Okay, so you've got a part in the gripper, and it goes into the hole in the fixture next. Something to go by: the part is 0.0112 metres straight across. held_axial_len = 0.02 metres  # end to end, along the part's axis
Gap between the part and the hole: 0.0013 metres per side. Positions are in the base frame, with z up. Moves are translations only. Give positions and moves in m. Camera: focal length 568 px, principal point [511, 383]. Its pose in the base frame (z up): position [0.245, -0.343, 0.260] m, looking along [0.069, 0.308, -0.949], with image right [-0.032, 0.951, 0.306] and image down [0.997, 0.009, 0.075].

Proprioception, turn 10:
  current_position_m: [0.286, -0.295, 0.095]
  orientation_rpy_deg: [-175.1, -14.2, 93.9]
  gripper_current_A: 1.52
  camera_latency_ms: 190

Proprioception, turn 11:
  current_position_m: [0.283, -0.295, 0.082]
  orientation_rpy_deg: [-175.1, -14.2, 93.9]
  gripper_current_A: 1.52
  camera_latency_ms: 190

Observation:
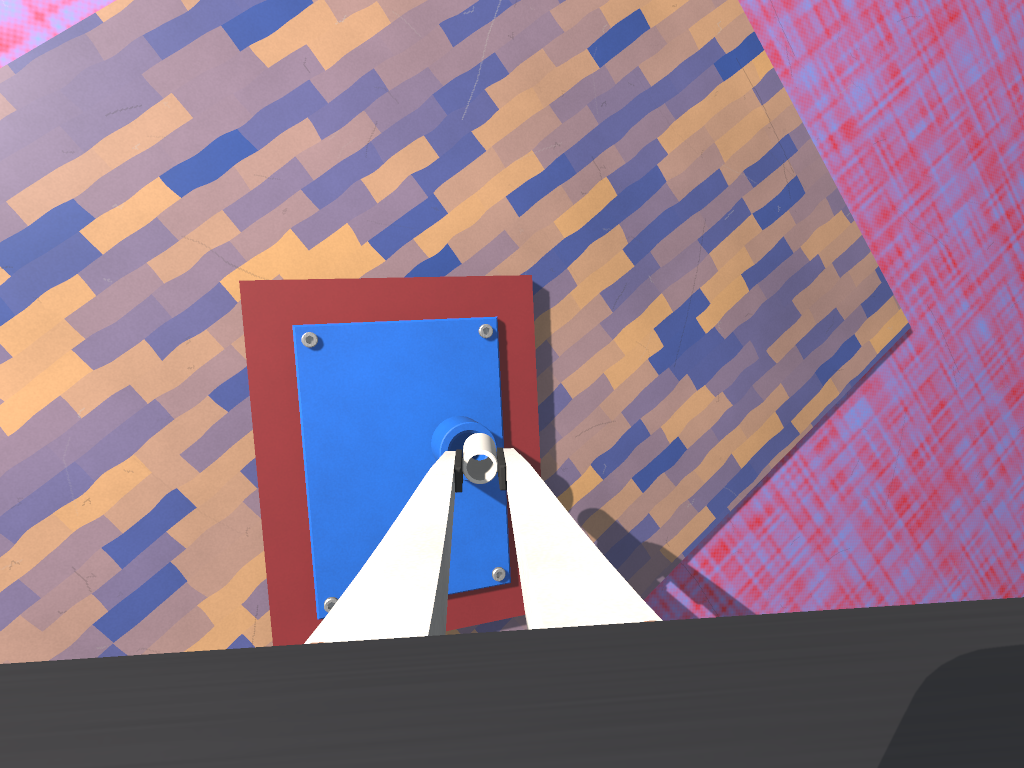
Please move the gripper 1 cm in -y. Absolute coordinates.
[0.283, -0.305, 0.082]
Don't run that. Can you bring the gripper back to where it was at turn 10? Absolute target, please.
[0.286, -0.295, 0.095]
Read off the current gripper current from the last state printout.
1.52 A
